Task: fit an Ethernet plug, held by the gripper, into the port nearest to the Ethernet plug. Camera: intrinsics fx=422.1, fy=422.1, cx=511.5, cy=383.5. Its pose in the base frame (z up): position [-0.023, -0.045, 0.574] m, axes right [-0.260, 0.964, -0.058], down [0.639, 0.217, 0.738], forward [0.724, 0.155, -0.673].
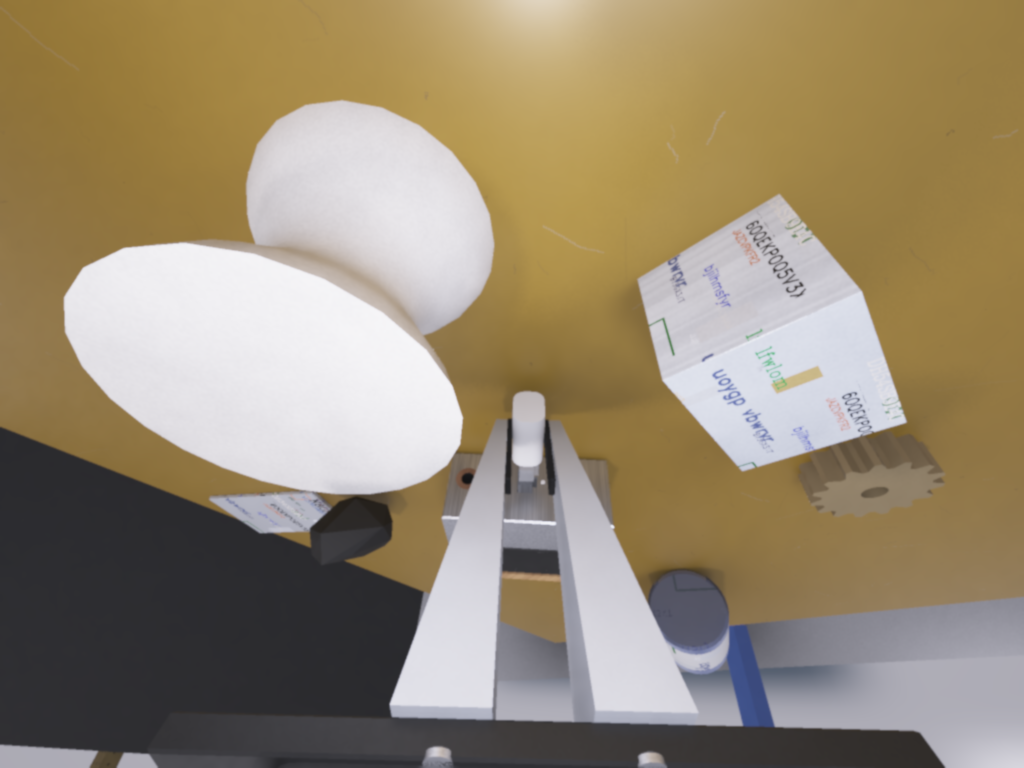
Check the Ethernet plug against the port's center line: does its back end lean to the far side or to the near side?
Far side
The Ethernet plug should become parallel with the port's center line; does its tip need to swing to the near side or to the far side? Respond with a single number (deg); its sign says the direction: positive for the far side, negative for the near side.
6
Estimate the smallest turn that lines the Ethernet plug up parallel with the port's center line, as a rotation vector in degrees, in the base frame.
[-2, 6, 0]
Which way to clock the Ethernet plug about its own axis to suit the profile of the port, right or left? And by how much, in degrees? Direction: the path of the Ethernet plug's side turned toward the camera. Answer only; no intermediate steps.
2° left
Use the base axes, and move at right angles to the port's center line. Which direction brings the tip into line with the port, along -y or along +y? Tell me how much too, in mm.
0.3 mm -y
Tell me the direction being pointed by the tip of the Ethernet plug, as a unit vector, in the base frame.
[0.96, 0.26, 0.10]
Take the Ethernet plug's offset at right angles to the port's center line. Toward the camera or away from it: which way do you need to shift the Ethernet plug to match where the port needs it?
Away
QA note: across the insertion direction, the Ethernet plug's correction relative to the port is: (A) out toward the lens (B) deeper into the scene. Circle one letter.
B
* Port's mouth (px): (525, 481)
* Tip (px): (526, 471)
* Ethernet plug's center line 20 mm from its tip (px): (527, 443)
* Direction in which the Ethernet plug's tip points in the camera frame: [0.00, 0.74, 0.67]
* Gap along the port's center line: 12.7 mm
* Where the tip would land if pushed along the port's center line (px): (525, 484)
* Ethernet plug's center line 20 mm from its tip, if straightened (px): (527, 447)
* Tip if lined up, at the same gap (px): (525, 467)
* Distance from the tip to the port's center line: 1.8 mm
